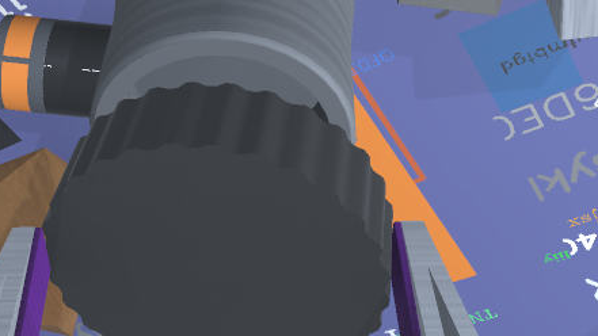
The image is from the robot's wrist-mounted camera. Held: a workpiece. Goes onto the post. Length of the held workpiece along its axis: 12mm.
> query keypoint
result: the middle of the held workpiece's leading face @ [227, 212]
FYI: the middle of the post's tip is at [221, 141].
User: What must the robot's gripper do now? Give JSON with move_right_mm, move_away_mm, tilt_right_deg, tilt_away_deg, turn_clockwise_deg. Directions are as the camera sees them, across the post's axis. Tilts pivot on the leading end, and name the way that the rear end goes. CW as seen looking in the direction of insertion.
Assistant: {"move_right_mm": -1.7, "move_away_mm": -1.9, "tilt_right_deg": 6, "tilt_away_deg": 2, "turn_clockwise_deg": 0}
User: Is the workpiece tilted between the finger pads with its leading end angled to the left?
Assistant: no
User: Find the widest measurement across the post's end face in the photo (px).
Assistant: 257
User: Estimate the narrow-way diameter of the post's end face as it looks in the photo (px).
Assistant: 185
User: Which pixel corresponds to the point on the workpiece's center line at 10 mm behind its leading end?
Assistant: [214, 265]
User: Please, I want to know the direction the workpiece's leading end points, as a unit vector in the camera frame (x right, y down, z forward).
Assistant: [0.16, -0.60, 0.79]
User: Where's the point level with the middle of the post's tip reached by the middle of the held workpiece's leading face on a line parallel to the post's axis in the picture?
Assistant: [232, 150]
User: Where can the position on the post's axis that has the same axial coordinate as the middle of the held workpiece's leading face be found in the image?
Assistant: [215, 202]
